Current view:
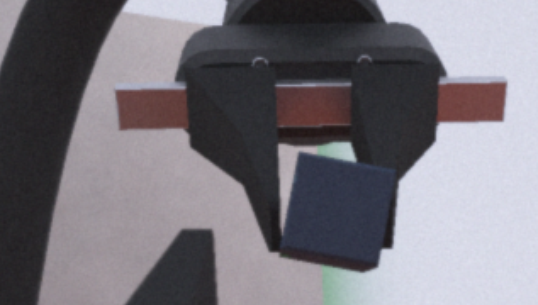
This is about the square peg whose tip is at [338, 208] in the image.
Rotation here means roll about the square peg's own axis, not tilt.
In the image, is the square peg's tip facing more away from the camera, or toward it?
toward
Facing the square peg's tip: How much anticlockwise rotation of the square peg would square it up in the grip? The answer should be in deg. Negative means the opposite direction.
12
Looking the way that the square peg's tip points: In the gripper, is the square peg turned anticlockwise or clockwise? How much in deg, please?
12 deg anticlockwise
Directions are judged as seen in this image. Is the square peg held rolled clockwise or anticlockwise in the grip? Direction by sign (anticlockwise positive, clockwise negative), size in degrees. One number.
-12
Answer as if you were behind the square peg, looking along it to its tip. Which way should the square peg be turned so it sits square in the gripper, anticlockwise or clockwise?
clockwise
